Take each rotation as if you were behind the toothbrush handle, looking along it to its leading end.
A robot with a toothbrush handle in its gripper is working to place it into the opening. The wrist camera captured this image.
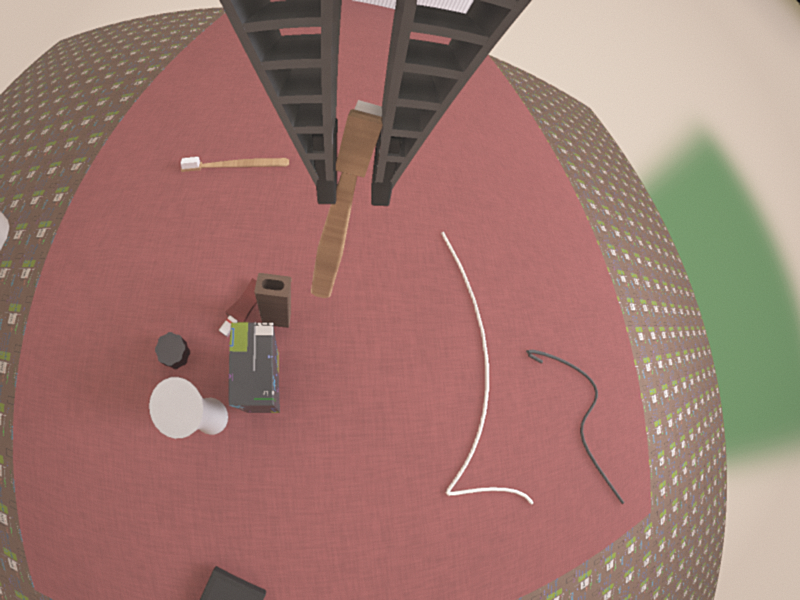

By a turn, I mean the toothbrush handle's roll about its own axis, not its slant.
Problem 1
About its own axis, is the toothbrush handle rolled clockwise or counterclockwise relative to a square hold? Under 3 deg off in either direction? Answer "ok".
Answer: clockwise
